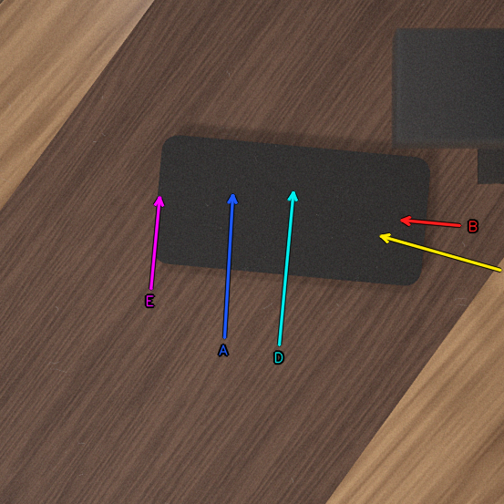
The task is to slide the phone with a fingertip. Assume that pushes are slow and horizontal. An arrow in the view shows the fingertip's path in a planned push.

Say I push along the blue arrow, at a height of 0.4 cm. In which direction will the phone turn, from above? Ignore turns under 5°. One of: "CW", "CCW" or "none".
CW
